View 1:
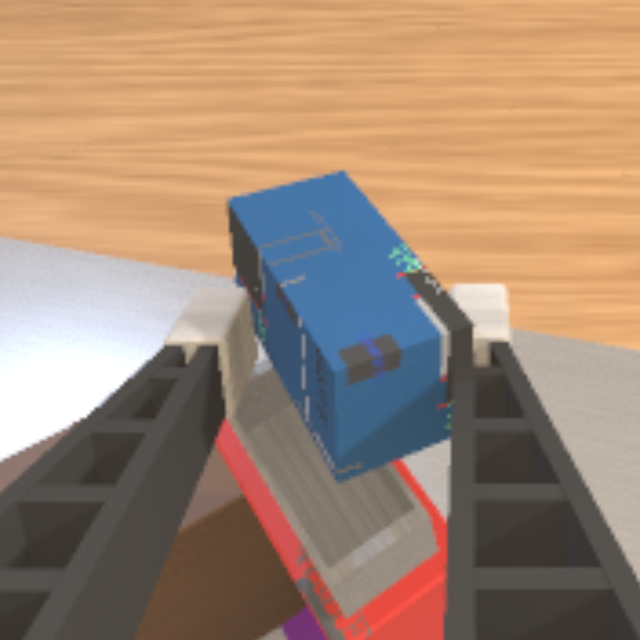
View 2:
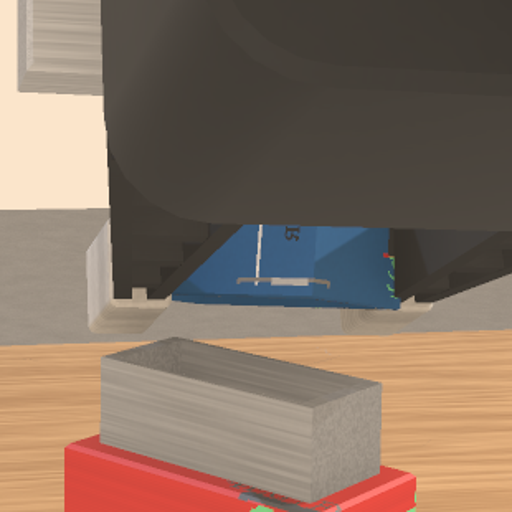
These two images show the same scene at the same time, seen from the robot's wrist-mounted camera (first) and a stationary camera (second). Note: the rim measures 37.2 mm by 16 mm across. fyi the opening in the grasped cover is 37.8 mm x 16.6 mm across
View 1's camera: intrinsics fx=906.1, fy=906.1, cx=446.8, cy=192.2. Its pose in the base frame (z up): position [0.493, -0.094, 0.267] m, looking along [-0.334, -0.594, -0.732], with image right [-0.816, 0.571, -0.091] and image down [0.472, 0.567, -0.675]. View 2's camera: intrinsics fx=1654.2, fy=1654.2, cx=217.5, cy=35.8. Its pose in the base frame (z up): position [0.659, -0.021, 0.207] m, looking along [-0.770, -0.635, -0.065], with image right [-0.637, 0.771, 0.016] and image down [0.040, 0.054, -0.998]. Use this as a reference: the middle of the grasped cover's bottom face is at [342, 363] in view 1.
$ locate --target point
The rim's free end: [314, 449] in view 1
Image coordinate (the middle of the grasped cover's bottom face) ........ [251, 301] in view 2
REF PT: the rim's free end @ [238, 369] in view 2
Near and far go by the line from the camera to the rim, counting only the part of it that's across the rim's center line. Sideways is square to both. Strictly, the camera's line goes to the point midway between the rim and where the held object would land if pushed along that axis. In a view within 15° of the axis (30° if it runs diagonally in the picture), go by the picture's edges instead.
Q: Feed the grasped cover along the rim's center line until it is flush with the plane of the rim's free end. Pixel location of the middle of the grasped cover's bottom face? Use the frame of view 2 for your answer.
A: [250, 349]
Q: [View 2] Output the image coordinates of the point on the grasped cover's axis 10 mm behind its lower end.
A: [255, 232]
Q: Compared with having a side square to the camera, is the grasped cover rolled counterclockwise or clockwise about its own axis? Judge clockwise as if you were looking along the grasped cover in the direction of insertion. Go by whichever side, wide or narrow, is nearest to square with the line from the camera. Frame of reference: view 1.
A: Counterclockwise
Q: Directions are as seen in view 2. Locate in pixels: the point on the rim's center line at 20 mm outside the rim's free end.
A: [240, 226]
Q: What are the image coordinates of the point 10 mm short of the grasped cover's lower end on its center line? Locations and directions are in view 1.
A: [341, 311]
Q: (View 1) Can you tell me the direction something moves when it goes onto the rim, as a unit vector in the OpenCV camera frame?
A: [0.09, 0.68, 0.73]
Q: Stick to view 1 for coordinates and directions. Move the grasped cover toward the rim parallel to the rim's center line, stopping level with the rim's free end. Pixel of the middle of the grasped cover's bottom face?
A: [350, 388]
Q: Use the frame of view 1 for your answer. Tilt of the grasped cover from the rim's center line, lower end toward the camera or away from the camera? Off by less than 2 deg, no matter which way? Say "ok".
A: Toward
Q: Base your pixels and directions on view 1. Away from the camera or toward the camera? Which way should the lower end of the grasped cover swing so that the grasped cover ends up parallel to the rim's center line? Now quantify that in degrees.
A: Away, 10 deg
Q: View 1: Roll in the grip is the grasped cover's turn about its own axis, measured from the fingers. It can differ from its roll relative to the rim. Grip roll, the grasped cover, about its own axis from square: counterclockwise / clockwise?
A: Counterclockwise
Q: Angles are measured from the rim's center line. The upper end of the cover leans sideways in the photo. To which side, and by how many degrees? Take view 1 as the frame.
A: Right, 12°
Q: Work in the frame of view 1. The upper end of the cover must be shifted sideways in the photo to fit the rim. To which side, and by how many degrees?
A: Left, 12°
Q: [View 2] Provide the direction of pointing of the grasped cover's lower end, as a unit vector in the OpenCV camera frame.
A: [-0.08, 0.98, -0.21]
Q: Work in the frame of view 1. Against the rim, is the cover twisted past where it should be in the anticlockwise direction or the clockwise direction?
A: clockwise
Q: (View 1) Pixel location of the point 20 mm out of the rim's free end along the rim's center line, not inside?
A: [283, 377]
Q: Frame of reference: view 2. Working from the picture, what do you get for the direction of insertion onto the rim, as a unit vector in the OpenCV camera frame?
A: [-0.02, 1.00, 0.07]
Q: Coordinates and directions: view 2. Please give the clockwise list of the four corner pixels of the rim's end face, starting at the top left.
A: [101, 356], [174, 336], [382, 382], [312, 408]
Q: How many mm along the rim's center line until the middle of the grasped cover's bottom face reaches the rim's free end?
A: 7 mm
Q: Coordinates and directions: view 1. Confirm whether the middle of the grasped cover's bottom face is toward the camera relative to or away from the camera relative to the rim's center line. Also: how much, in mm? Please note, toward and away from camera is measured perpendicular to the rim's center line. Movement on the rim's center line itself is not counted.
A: Away, 7 mm
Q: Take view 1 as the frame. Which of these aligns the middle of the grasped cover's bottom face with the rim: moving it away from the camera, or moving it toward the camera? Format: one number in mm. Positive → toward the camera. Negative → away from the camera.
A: 7
